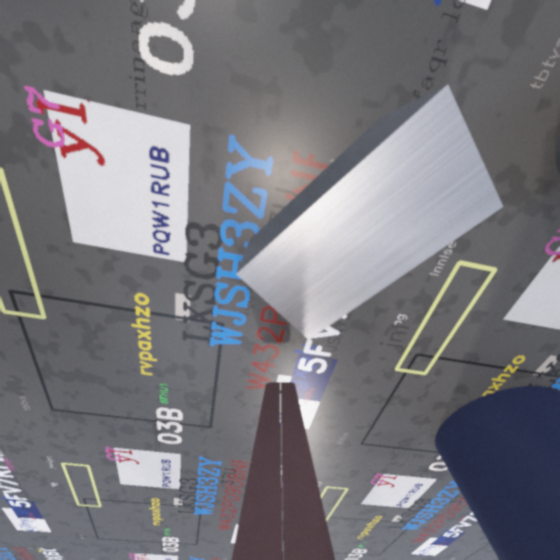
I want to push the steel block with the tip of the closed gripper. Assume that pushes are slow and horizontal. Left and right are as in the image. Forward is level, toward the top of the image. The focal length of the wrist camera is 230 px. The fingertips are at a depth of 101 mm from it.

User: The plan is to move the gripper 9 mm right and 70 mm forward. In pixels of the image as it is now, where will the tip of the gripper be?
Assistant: (308, 227)

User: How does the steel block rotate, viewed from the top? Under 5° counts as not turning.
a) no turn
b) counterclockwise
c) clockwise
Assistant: c
